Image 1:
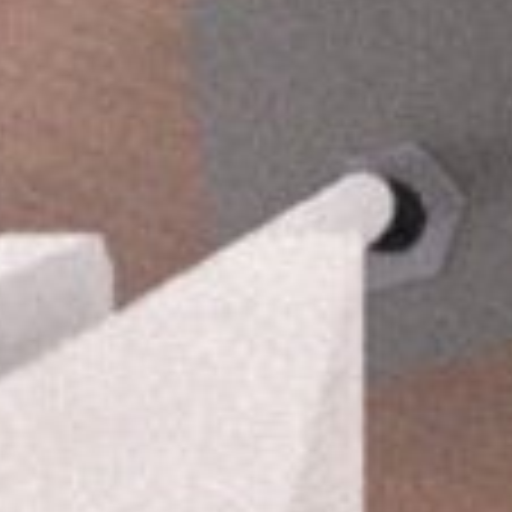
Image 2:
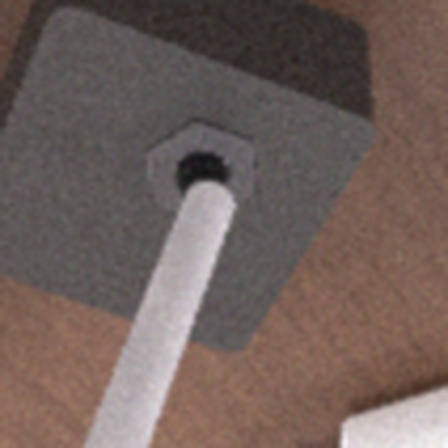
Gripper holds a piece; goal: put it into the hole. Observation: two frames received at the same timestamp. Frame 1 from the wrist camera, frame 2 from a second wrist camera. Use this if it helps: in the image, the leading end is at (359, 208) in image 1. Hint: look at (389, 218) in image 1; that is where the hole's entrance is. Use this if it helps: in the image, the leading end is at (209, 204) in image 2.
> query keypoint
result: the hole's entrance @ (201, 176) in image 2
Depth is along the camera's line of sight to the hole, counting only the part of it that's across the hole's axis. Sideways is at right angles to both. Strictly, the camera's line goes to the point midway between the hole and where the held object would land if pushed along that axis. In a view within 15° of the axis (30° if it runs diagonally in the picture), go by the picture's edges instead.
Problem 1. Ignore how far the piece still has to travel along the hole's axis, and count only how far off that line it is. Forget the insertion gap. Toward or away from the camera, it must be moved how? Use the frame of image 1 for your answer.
Toward the camera
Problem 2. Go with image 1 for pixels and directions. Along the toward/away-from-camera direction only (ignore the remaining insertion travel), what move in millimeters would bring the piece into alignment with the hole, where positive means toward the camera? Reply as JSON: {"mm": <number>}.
{"mm": 1.5}
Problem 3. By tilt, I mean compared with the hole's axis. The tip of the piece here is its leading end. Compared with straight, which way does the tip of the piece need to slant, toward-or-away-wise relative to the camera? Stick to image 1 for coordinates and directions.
Toward the camera
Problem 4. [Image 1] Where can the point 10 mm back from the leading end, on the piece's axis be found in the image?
(346, 218)
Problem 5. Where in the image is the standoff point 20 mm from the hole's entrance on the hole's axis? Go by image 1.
(320, 251)
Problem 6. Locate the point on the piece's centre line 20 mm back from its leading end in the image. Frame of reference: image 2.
(174, 293)
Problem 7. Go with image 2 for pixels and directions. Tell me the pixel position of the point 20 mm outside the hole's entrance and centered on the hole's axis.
(197, 276)
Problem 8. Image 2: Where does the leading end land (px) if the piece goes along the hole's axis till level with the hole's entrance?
(209, 191)
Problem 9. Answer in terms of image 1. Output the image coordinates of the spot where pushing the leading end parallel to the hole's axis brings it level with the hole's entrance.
(367, 204)
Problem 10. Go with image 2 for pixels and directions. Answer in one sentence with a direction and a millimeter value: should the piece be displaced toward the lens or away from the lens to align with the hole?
It should be displaced 2.3 mm toward the lens.
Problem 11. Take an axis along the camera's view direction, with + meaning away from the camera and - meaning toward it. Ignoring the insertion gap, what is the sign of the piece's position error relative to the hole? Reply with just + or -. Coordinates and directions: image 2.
+
